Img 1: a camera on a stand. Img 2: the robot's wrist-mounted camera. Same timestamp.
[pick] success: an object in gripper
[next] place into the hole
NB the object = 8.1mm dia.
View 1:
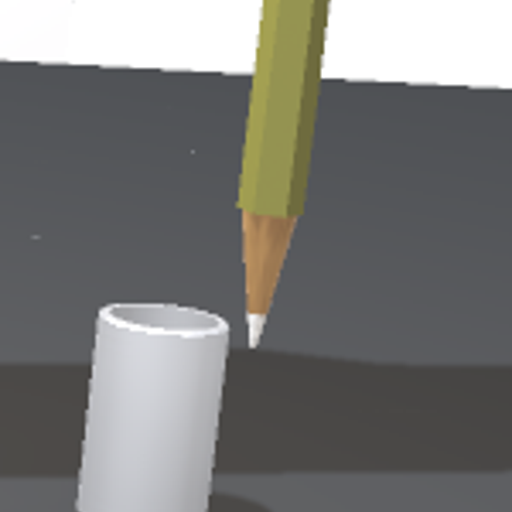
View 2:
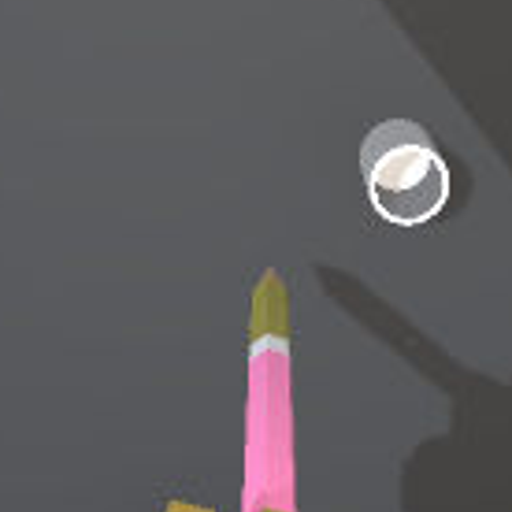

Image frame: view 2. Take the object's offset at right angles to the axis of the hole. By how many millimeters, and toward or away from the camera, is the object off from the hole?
11.2 mm away from the camera.
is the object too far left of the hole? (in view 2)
yes
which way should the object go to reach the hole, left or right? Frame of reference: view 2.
right
